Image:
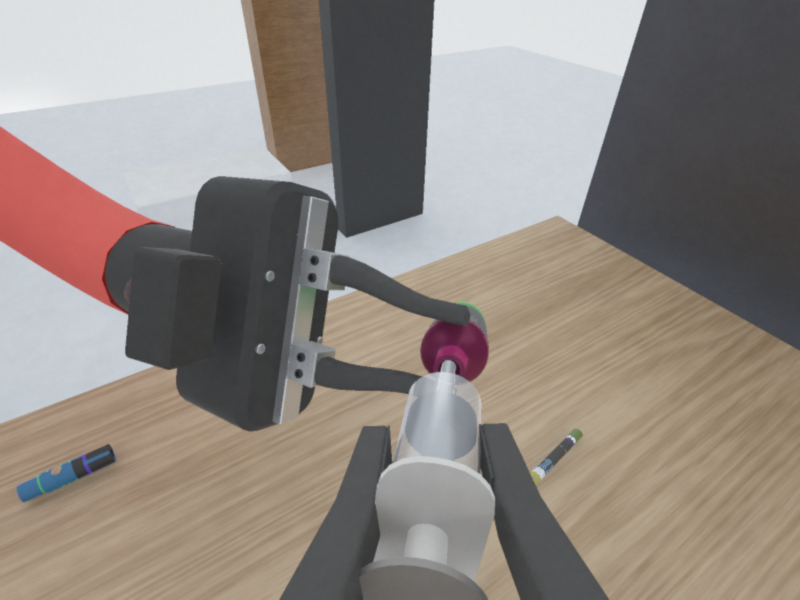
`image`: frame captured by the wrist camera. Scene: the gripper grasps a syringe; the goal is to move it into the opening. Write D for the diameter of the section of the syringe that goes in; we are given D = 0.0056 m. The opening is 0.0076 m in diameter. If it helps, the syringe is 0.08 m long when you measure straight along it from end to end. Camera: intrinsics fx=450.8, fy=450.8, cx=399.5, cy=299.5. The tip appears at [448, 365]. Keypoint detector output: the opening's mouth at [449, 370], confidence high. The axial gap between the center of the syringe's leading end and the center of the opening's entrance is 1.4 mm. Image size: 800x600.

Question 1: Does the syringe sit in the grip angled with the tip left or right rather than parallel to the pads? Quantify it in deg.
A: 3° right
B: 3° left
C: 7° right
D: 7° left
C
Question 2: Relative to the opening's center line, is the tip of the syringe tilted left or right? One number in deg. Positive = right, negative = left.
0
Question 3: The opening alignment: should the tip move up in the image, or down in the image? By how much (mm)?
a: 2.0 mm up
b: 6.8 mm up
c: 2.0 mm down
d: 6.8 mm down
c
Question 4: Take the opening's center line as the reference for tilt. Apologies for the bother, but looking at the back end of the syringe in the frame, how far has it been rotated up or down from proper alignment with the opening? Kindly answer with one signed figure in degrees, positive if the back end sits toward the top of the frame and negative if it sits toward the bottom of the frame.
-22°
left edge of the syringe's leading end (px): [442, 365]
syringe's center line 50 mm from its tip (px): [434, 483]
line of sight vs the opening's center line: 14°
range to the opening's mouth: 15.8 cm
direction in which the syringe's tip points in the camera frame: [0.17, -0.44, 0.88]
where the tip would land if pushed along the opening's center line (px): [449, 364]
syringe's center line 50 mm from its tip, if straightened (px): [435, 414]
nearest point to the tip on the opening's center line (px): [448, 371]
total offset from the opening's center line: 2.0 mm
